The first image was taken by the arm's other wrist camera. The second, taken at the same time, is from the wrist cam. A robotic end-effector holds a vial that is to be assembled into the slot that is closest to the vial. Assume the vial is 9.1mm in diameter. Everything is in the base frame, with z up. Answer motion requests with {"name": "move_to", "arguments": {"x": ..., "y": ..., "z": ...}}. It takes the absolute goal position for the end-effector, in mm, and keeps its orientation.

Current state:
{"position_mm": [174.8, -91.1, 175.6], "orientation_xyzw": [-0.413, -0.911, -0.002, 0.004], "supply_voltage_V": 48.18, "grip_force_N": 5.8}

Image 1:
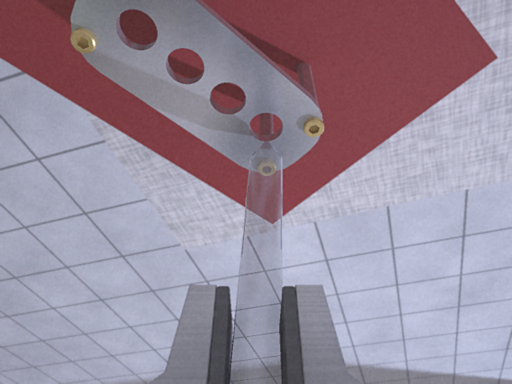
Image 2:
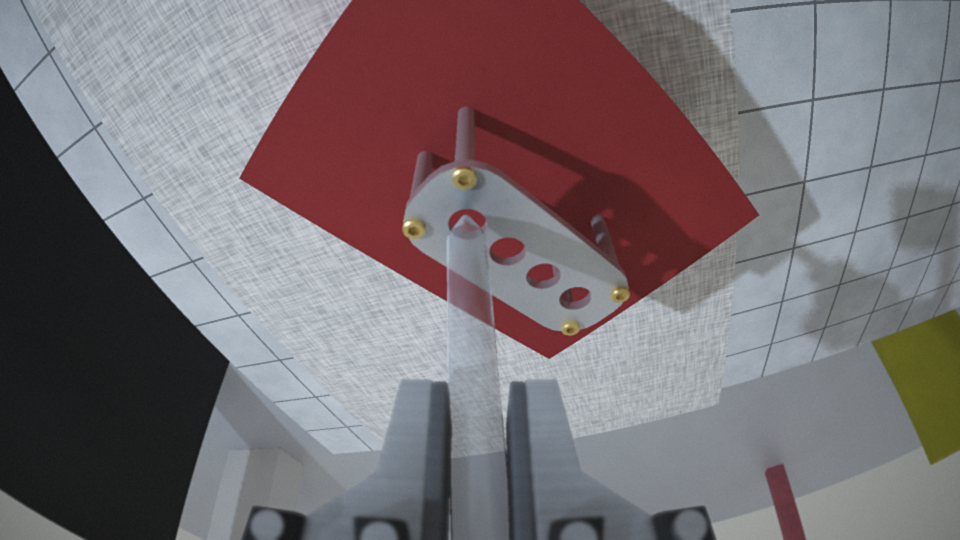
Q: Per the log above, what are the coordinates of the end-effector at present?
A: [174.8, -91.1, 175.6]
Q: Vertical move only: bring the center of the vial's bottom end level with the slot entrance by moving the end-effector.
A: {"name": "move_to", "arguments": {"x": 174.8, "y": -91.1, "z": 172.9}}
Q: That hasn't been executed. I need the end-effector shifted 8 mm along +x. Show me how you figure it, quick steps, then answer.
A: Now at [174.8, -91.1, 175.6]
Move by [8.0, 0.0, 0.0]
x: 174.8 + 8.0 = 182.8
y: -91.1 + 0.0 = -91.1
z: 175.6 + 0.0 = 175.6
Answer: {"name": "move_to", "arguments": {"x": 182.8, "y": -91.1, "z": 175.6}}
